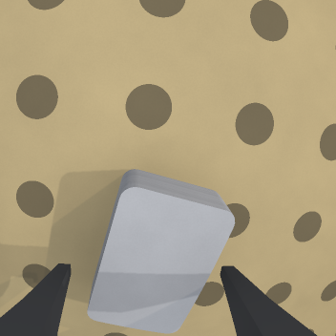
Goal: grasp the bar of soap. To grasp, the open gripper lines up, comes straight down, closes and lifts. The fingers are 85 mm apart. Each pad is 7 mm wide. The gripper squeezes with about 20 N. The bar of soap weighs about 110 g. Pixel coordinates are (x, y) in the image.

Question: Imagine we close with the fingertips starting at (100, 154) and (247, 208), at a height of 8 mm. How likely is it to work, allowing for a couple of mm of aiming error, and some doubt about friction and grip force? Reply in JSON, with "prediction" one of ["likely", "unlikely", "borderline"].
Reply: {"prediction": "borderline"}
